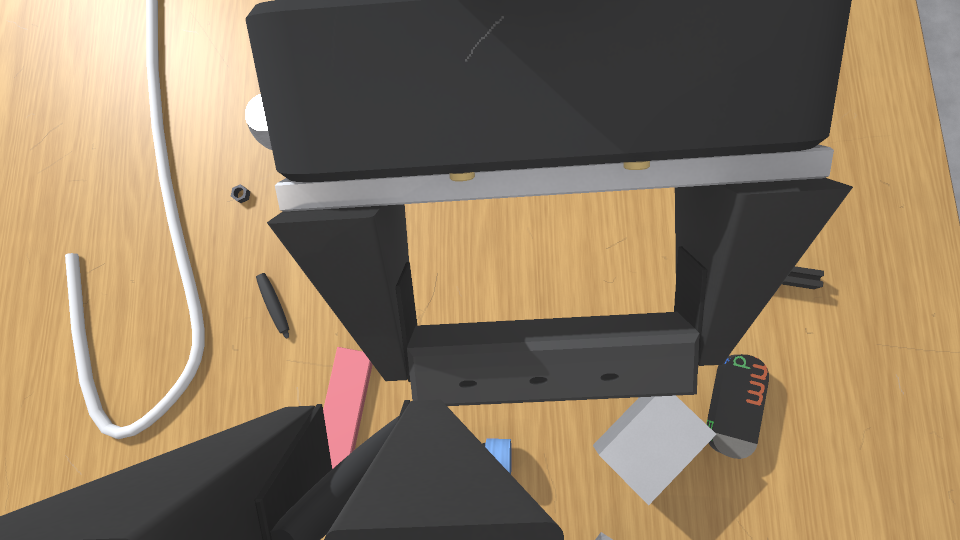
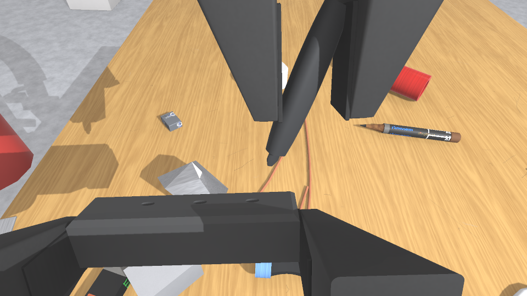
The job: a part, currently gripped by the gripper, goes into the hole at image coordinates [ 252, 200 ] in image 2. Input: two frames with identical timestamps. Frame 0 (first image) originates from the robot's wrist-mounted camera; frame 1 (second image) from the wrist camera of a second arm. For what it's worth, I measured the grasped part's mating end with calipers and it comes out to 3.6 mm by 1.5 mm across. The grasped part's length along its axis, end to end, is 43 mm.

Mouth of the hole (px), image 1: (468, 384)
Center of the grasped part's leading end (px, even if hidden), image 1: (436, 402)
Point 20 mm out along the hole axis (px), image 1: (463, 432)
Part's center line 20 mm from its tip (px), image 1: (380, 454)
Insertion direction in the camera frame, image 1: [0.02, -0.25, 0.97]
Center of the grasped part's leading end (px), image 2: (269, 165)
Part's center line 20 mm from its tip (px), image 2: (297, 99)
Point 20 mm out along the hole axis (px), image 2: (248, 138)
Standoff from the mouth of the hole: 12.8 mm
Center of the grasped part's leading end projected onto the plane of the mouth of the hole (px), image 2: (271, 204)
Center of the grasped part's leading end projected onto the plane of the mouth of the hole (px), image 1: (442, 374)
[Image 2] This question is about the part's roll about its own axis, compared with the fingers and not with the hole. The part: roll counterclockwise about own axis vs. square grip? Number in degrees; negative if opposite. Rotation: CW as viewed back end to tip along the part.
25
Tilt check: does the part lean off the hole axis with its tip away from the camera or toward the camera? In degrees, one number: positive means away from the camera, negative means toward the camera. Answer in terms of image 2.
4
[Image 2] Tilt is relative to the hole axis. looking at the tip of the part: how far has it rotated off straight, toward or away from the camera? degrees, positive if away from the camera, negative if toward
+4°
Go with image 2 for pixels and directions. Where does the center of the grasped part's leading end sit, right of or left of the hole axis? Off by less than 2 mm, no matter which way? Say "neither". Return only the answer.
Right
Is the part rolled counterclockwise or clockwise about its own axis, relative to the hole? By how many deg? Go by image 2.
26 degrees counterclockwise
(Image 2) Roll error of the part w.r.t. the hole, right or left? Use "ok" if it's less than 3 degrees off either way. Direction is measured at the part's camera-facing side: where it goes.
Right
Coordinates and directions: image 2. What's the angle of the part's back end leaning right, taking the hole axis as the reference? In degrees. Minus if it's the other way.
22
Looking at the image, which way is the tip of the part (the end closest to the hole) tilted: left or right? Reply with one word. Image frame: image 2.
left
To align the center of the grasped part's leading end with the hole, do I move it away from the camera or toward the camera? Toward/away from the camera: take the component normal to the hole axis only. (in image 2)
Away
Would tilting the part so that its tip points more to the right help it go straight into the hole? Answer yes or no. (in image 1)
no
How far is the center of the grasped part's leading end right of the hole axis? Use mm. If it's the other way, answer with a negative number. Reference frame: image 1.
-6.1
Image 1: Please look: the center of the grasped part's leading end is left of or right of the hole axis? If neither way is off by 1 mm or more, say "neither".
Left
